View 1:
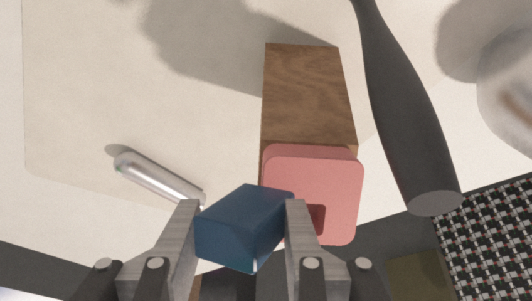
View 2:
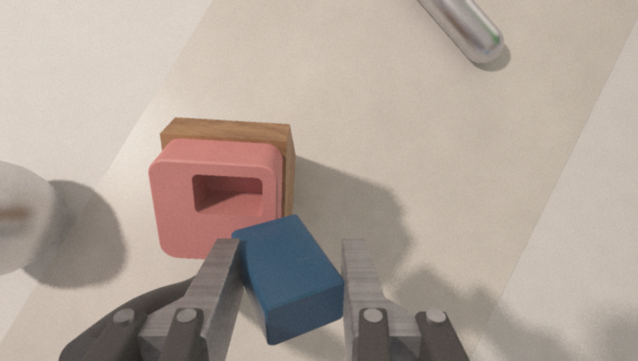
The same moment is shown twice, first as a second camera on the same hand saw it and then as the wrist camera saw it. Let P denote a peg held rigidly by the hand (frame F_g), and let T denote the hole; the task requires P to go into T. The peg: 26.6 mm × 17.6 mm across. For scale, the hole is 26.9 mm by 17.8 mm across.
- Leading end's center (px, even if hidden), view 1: [267, 204]
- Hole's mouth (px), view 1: [298, 219]
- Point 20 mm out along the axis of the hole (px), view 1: [302, 241]
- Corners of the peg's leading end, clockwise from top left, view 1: [243, 183], [294, 192], [293, 226], [243, 215]
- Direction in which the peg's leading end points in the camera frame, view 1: [0.43, -0.21, 0.88]
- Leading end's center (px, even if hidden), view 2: [266, 239]
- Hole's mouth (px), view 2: [228, 196]
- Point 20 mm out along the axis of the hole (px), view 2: [215, 226]
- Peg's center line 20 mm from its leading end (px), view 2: [285, 273]
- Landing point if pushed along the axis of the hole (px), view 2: [269, 224]
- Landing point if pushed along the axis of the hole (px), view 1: [267, 195]

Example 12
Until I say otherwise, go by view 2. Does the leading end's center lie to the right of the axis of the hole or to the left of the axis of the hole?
Right

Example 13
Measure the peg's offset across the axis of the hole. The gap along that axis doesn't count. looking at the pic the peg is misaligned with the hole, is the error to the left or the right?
to the right

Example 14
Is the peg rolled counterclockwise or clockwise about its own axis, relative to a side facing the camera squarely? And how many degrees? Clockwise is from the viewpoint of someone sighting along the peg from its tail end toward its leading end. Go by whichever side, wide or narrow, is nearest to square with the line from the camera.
18° clockwise

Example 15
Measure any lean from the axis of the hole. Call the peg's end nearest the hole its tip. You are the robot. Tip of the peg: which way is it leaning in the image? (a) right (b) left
b

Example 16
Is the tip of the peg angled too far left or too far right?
Too far left

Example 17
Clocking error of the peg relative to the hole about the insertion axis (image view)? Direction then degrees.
CCW 4 deg

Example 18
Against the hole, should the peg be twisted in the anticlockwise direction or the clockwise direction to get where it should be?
clockwise

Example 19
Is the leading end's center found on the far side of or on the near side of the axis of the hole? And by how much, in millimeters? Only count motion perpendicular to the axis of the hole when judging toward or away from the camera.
7.8 mm to the far side

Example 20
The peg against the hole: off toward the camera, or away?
away

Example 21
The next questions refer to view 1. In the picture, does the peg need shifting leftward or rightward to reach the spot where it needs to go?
It needs shifting rightward.
